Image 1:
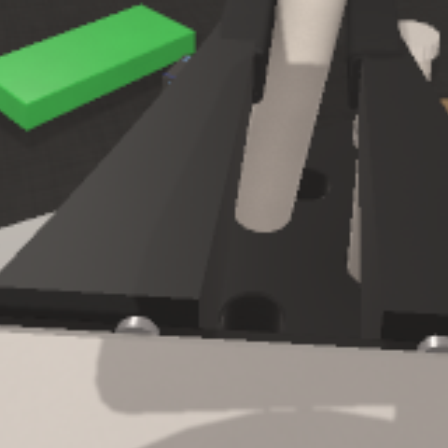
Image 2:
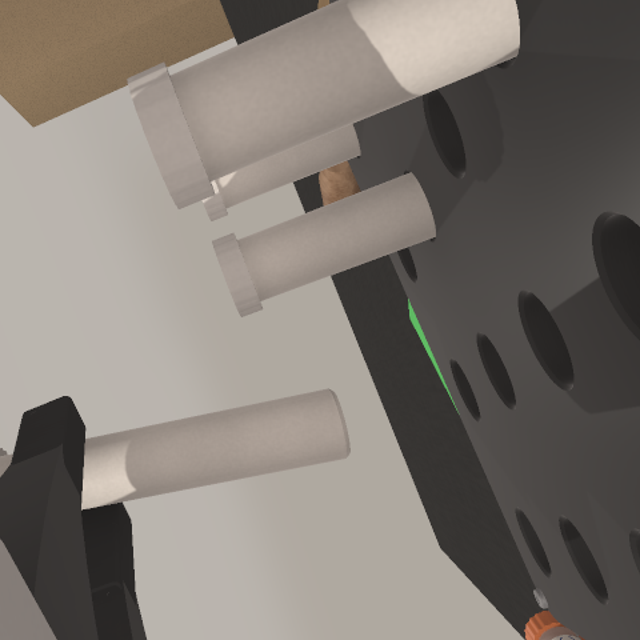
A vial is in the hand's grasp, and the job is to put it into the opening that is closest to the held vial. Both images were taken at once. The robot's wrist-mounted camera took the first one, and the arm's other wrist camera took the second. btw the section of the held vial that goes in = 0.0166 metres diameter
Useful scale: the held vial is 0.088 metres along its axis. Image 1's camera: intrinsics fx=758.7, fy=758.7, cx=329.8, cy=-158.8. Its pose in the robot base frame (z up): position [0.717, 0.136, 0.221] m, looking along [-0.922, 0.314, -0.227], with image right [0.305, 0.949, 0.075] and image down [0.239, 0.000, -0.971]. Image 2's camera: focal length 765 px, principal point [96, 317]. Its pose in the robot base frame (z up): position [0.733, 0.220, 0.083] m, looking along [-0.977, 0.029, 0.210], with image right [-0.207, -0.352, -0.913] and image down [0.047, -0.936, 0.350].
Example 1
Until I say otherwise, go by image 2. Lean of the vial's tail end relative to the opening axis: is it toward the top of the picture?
yes
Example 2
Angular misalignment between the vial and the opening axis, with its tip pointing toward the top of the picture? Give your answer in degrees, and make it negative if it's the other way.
-7
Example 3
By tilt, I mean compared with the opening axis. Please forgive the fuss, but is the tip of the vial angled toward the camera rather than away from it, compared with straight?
No
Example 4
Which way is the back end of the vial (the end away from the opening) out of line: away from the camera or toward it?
Toward it
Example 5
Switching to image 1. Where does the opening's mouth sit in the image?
[252, 317]
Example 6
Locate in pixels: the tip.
[260, 211]
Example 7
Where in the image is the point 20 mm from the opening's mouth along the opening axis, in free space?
[256, 257]
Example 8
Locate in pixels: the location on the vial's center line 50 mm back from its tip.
[300, 48]
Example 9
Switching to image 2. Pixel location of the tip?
[341, 422]
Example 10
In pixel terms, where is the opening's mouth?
[495, 370]
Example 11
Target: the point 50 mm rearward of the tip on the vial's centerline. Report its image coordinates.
[133, 464]
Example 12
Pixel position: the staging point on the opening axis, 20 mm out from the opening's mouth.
[407, 399]
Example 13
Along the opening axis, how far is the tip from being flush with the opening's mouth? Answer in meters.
0.0357 m
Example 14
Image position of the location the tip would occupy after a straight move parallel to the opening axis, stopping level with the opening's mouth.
[497, 371]
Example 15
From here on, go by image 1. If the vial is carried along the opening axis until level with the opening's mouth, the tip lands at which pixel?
[253, 321]
